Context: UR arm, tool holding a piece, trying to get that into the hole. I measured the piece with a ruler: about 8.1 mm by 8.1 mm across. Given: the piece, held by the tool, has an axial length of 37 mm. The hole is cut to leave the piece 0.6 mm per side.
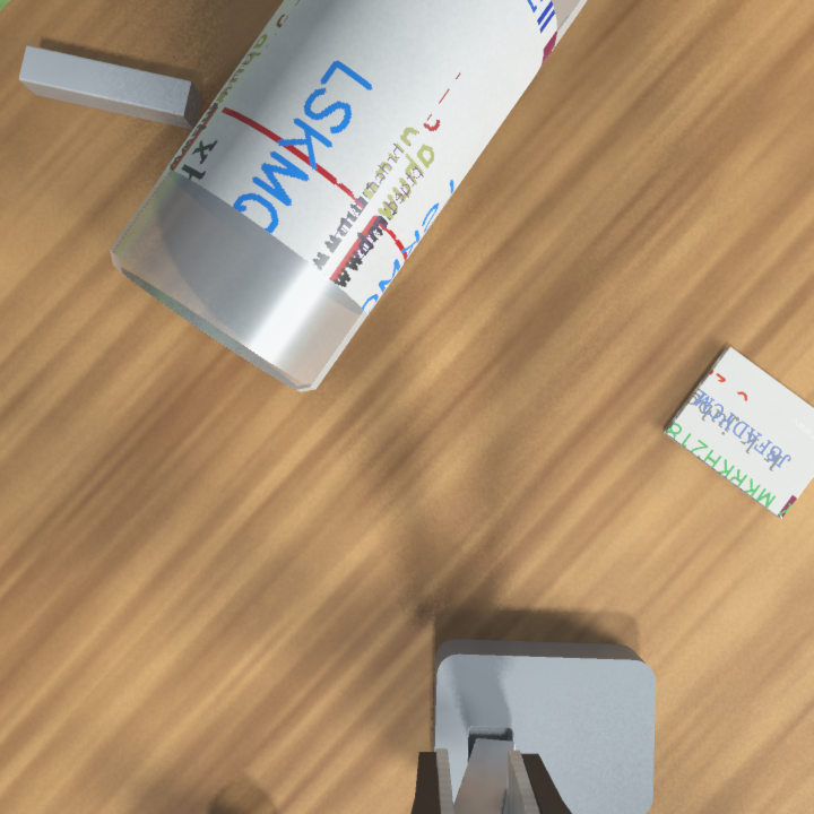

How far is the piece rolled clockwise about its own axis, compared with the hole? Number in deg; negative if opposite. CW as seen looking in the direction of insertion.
-1
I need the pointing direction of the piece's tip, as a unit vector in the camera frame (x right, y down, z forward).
[0.20, 0.12, 0.97]
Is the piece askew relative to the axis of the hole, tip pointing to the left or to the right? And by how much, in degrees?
9° right
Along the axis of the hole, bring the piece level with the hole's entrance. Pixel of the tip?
(492, 749)
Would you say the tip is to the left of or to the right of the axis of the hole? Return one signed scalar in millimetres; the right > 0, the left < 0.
0.5
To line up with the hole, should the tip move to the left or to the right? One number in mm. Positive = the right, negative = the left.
-0.5
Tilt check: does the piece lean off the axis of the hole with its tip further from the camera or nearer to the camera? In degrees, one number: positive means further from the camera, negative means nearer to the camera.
8
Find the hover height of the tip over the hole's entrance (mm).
5.1
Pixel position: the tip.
(495, 760)
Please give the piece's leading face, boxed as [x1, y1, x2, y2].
[475, 738, 515, 783]
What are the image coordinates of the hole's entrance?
(490, 749)
